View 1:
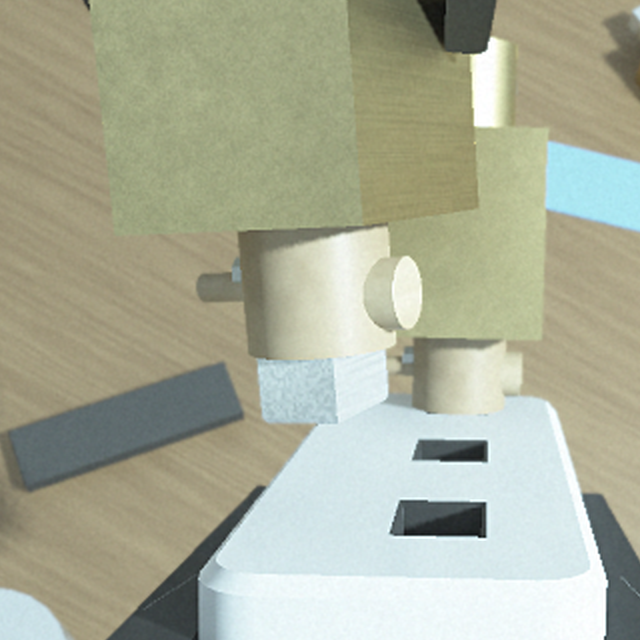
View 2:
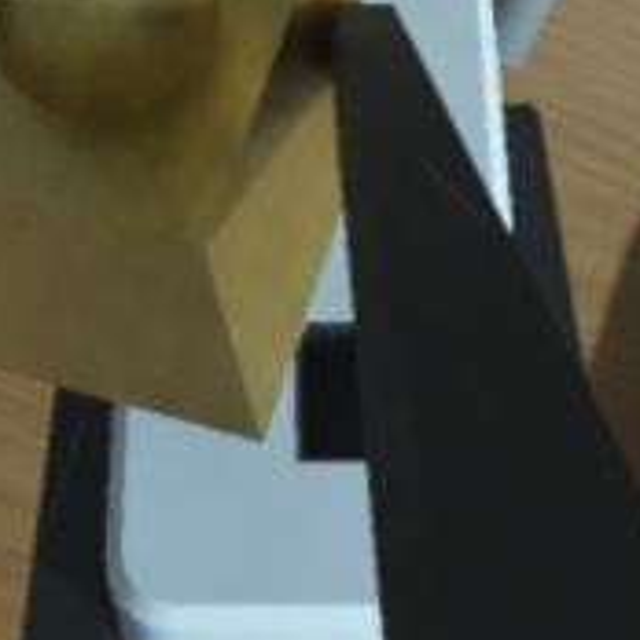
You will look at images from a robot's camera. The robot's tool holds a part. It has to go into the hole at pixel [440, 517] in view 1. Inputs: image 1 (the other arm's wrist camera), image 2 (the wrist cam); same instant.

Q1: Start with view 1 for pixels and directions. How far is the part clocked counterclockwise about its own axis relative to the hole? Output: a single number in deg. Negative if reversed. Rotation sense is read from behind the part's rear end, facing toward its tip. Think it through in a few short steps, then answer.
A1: Across its tip, its midline runs from (294, 410) to (362, 411)
Matched to the hole, that would run from (290, 412) to (366, 408)
So it's rolled about 19° clockwise
Answer: -19

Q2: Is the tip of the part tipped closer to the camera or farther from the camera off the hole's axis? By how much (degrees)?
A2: 1 degree farther

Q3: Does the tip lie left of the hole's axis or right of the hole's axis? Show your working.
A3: Tip at (328, 410), hole at (440, 517)
Gap along the axis ≈ 11.9 mm
Pushed straight in, it lands at (327, 515)
Its miss has a component of 113.1 px left
Scale that way ≈ 9.02 px/mm
Offset = 113.1 / 9.02 = 12.5 mm
Answer: left

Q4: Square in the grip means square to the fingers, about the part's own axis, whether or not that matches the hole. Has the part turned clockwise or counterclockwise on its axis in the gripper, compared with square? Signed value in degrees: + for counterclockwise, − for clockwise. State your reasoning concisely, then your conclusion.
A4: Across its tip, its midline runs from (294, 410) to (362, 411)
Square in the fingers, that would run from (290, 412) to (366, 408)
So it's rolled about 18° clockwise
Answer: -18

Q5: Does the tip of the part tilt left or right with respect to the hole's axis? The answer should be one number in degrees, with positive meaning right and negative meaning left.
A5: 5

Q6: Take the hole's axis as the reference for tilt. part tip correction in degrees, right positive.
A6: -5

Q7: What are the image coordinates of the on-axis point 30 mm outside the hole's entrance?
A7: (445, 247)

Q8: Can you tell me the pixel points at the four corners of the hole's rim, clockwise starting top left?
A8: (404, 501), (482, 503), (481, 535), (394, 533)

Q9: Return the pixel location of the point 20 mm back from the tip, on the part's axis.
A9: (313, 227)

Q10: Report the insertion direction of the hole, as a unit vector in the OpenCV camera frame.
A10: [-0.03, 0.99, 0.14]

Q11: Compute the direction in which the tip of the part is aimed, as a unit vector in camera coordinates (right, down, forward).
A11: [0.05, 0.98, 0.17]

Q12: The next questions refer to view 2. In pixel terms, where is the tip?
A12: (210, 336)

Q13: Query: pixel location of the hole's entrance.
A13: (348, 390)

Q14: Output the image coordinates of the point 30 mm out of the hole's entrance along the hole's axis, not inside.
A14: (343, 232)

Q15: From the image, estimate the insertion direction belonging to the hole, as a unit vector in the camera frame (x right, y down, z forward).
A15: [0.06, 0.67, 0.74]

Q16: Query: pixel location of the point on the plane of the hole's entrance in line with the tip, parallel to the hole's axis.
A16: (218, 394)

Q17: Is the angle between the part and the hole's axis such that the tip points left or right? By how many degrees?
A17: 5 degrees right
